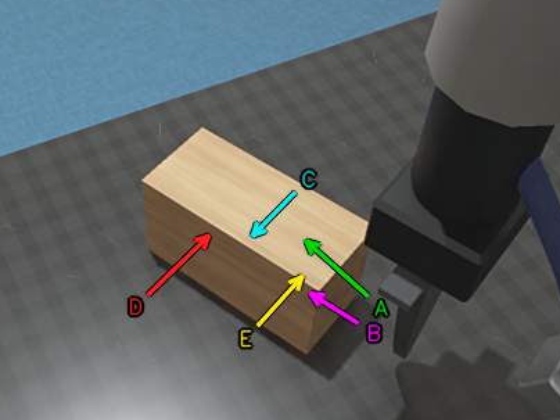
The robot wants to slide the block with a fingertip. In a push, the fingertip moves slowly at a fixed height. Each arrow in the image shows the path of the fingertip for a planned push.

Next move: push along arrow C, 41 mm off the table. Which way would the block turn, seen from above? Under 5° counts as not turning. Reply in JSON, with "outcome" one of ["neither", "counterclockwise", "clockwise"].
{"outcome": "neither"}
